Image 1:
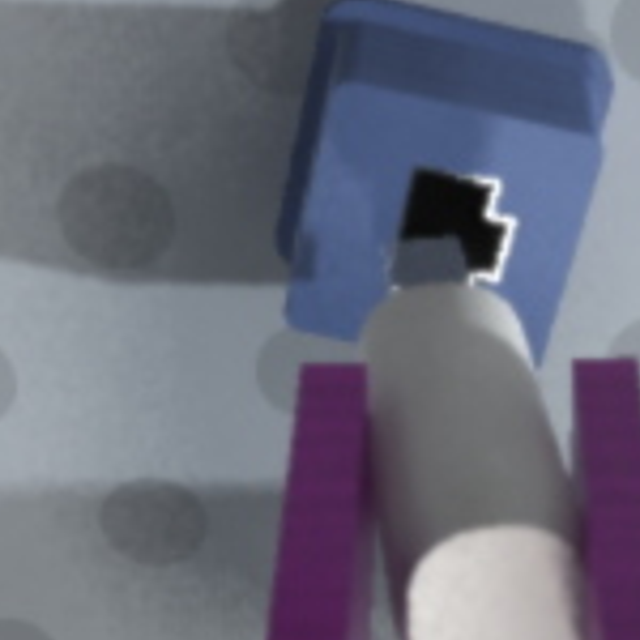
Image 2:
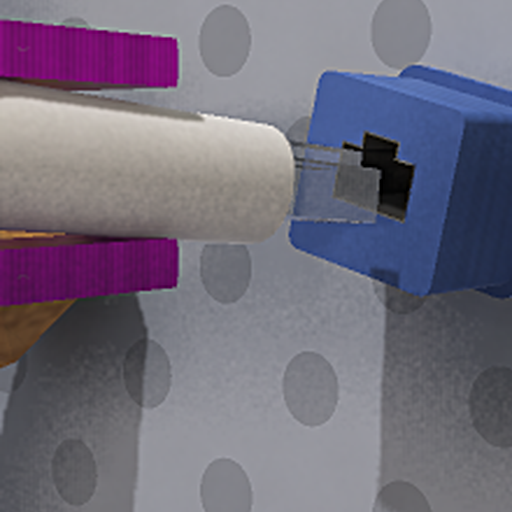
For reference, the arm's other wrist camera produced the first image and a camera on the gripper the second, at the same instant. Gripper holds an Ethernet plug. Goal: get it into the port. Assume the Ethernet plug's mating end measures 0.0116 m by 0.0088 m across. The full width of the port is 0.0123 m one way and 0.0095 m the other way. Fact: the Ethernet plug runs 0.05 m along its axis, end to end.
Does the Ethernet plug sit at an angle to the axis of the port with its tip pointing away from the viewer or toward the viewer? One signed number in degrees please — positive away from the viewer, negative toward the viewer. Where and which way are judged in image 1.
1
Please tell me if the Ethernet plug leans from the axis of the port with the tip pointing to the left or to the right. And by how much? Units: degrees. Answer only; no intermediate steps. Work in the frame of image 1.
Left, 7 degrees
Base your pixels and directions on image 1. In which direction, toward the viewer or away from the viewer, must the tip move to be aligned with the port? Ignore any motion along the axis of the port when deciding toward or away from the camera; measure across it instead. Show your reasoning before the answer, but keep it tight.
Image 1: tip at x=421, y=298, port at x=440, y=236
Image 2: tip at x=344, y=196, port at x=373, y=181
Let g be the gap along the axis, d the offset away from image 1's camera, and s the offset to the right in image 1
s ≈ -1.6 mm
In image 1 it looks 5.5 mm out along the axis: 0.43 g + 0.9 d + 0.01 s = 5.5
In image 2 it looks 3.3 mm out along the axis: 0.7 g - 0.71 d - 0.04 s = 3.3
Solving: g = 7.3 mm, d = 2.6 mm
Answer: Toward
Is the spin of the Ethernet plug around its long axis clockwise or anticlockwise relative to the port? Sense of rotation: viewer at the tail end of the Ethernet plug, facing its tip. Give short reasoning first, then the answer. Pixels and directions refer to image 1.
Across its tip, its midline runs from x=372, y=301 to x=471, y=294
Matched to the port, that would run from x=373, y=290 to x=469, y=306
So it's rolled about 15° anticlockwise
Answer: Anticlockwise
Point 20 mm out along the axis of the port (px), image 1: x=439, y=341
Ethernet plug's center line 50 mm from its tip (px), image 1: x=498, y=622
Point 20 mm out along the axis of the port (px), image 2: x=243, y=183
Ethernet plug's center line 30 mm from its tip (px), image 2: x=113, y=169
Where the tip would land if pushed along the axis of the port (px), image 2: x=388, y=194
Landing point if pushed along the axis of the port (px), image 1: x=422, y=261
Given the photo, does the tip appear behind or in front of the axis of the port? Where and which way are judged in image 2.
In front
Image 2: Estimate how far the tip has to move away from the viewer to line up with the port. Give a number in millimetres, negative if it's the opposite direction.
2.5
